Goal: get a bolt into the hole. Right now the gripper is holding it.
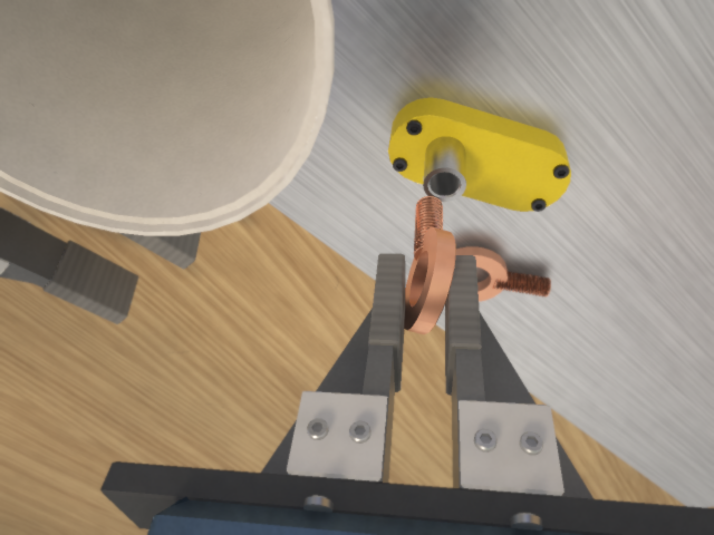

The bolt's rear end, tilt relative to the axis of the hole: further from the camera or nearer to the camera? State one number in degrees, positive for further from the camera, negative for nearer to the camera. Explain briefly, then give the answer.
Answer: If it were straight, the bolt would be seen about 39° from end-on
It's seen about 39° from end-on
Its rear end leans 39 - 39 = 0°
Answer: 0
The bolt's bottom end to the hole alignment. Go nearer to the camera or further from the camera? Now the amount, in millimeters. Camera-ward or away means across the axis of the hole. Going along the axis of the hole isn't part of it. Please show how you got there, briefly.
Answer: Tip at (429, 205), hole at (444, 185)
Gap along the axis ≈ 0.8 mm
Pushed straight in, it lands at (429, 204)
Its miss has a component of 19.2 px further from the camera
Scale that way ≈ 2.74 px/mm
Offset = 19.2 / 2.74 = 7.0 mm
Answer: Nearer, 7.0 mm
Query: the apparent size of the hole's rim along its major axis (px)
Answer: 30 px
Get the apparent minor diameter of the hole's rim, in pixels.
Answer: 23 px
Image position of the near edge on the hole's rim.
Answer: (445, 173)
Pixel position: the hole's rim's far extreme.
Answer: (443, 196)
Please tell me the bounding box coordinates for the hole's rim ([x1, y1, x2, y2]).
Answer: [429, 173, 459, 196]
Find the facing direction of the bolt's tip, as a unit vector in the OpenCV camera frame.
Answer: [0.11, -0.72, 0.69]
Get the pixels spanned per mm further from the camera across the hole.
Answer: 2.8
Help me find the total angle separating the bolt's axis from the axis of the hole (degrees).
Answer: 1 degree
